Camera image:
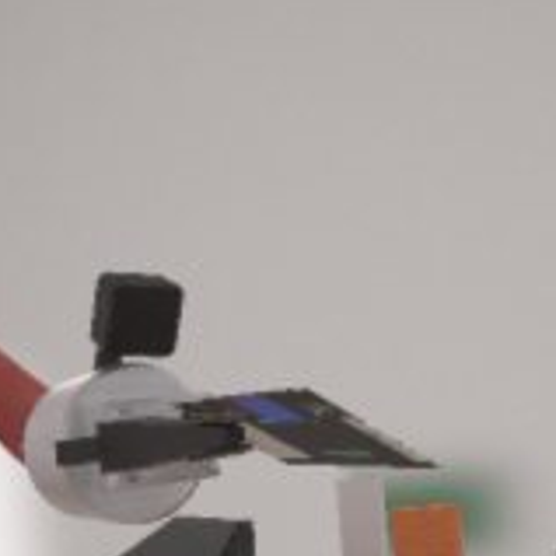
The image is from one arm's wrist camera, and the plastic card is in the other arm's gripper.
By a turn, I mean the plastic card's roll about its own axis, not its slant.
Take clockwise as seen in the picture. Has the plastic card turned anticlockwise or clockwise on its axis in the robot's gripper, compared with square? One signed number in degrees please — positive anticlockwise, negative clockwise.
-30
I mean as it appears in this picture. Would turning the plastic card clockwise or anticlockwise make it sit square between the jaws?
anticlockwise
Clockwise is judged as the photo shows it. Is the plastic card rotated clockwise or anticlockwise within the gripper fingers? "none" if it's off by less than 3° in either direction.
clockwise
